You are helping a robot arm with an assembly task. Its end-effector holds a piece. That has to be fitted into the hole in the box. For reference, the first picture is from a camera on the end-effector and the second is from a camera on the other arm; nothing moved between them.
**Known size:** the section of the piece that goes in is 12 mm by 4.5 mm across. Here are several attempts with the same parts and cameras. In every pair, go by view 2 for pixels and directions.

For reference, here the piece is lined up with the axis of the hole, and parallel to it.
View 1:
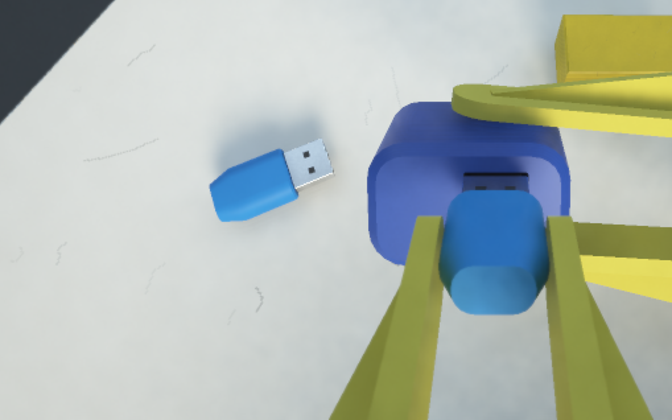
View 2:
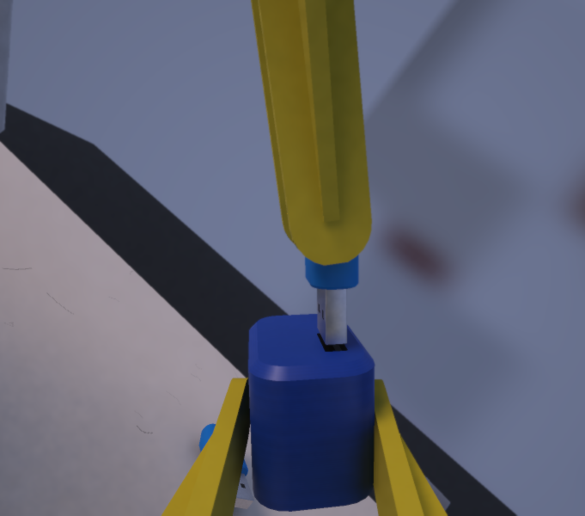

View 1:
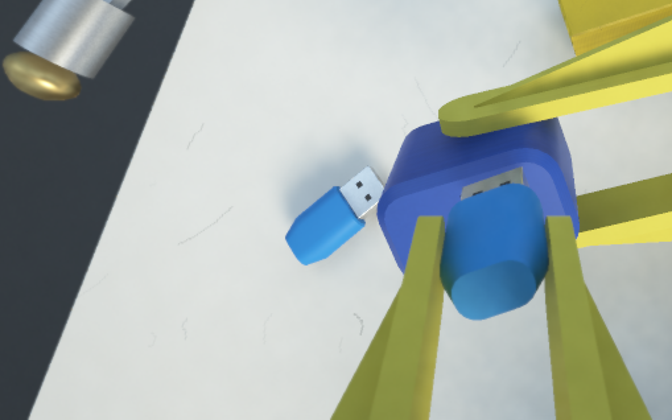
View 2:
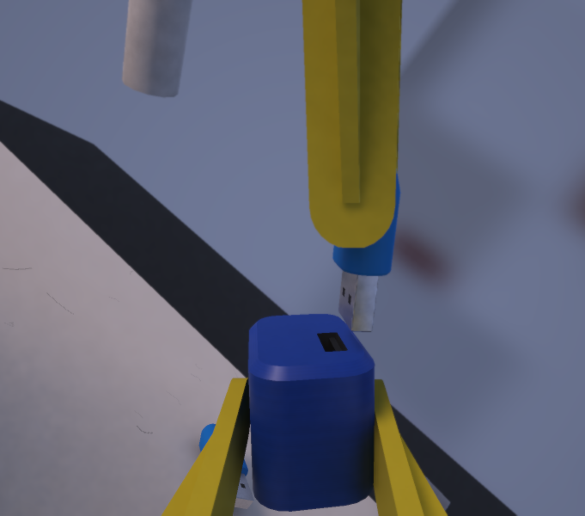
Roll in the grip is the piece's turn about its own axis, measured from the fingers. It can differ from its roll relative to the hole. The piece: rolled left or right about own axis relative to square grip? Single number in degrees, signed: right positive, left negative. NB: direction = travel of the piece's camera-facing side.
21
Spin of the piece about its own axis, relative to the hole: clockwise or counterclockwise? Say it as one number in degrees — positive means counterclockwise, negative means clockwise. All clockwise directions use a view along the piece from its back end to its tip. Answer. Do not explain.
2
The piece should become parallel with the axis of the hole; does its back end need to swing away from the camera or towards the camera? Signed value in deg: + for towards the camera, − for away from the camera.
-3
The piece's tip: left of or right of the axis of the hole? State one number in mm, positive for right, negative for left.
4.9

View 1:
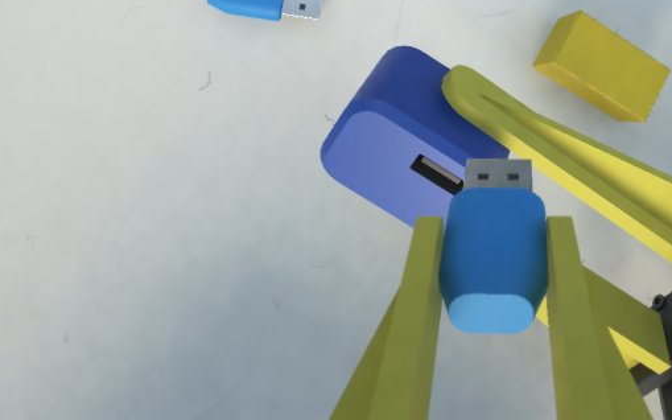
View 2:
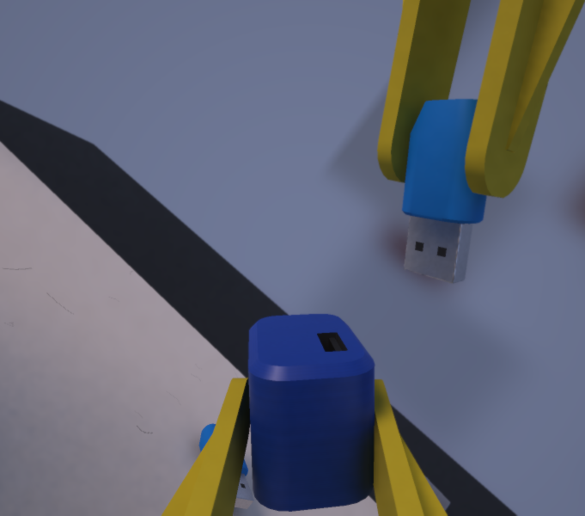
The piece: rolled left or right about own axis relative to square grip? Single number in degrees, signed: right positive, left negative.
1
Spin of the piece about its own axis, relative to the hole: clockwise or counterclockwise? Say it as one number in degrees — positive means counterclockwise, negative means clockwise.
34
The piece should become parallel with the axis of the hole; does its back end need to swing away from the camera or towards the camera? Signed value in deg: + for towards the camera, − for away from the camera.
-5
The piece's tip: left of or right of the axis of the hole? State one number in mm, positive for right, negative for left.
21.3

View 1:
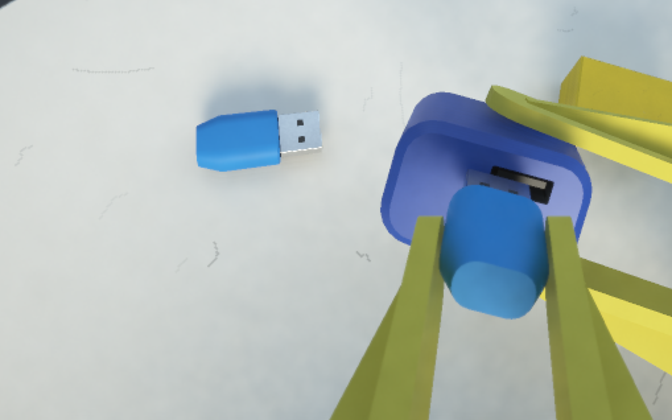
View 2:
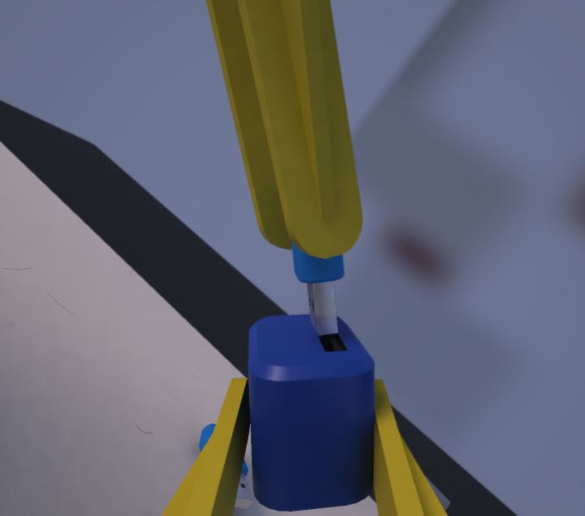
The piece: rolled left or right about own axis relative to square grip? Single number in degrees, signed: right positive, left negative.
-16
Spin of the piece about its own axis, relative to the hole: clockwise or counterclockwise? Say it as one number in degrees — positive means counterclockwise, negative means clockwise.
0
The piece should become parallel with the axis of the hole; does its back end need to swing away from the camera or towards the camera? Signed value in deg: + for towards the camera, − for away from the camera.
-1
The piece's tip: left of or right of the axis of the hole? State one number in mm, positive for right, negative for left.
-1.7

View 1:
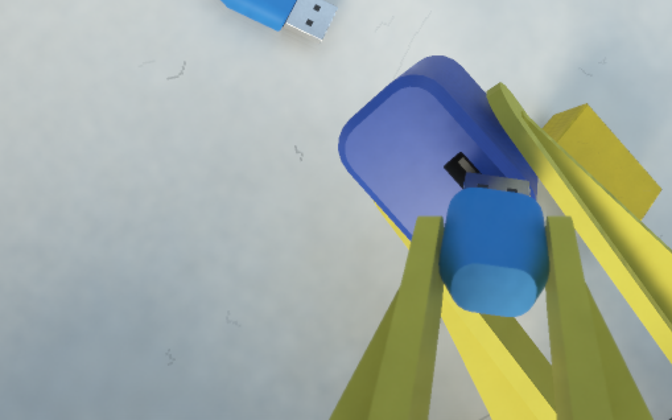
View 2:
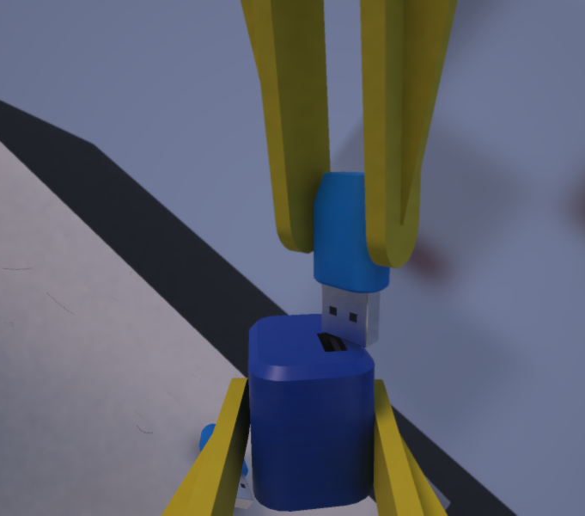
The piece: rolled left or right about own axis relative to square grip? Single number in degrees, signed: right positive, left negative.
-8
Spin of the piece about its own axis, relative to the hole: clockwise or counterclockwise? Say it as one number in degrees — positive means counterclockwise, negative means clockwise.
39
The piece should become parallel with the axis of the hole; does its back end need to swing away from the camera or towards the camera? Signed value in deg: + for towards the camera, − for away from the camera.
-6
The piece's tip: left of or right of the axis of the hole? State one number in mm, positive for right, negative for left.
3.8
